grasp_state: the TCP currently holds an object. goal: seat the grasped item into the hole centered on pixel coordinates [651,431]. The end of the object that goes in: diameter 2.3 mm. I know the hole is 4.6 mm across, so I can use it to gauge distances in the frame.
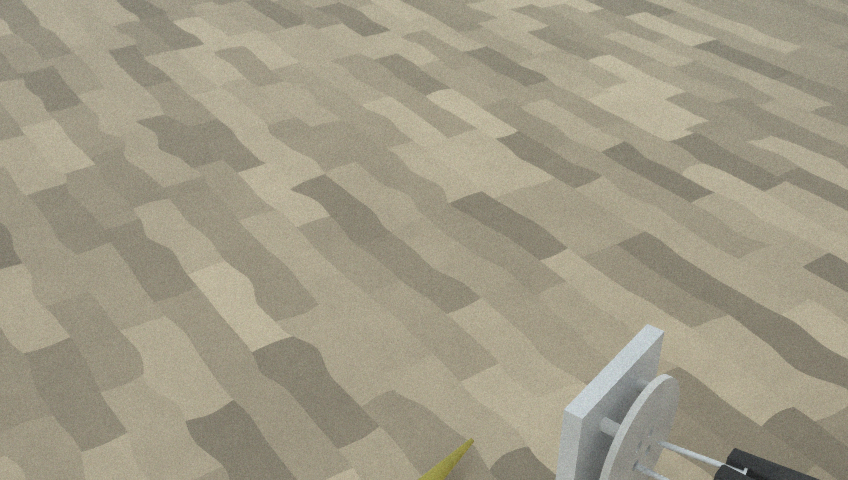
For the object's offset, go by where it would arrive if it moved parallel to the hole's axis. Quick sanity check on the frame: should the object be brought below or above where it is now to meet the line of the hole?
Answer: Above
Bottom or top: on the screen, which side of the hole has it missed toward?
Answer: bottom
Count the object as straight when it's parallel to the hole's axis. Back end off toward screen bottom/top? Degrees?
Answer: Toward screen top, 6°
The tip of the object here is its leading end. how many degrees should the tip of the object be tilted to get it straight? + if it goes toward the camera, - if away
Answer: -6°
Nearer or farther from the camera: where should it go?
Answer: nearer
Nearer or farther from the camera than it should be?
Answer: farther
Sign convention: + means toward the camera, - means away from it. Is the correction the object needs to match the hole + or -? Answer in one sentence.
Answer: The correction is +.
